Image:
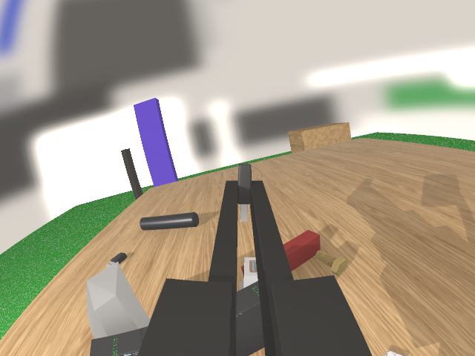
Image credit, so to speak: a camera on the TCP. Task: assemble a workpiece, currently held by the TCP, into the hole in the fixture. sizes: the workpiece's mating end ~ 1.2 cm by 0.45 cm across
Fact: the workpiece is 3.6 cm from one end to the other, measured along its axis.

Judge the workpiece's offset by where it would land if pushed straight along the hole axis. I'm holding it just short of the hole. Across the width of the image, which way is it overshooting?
To the left.

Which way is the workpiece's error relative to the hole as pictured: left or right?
Left

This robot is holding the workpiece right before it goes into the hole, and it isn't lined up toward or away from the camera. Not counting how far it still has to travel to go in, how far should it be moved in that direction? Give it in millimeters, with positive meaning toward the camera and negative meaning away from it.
+9.4 mm

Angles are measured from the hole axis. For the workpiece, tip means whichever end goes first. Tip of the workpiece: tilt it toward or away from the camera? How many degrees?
Away, 5°
